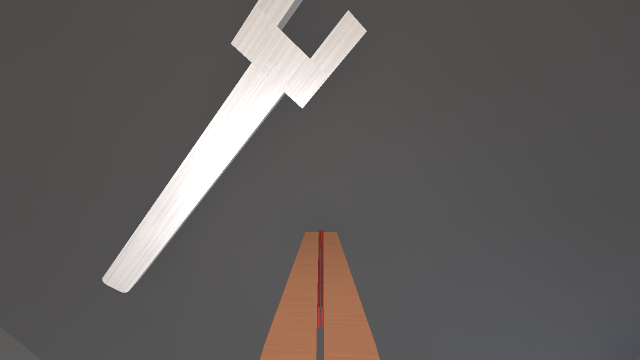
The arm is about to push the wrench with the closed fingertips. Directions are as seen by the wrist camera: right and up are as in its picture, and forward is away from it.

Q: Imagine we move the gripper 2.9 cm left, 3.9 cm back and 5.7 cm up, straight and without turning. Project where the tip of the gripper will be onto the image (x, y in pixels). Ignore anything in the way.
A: (218, 73)

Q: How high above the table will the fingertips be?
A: 1.7 cm

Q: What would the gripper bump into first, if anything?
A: Nothing
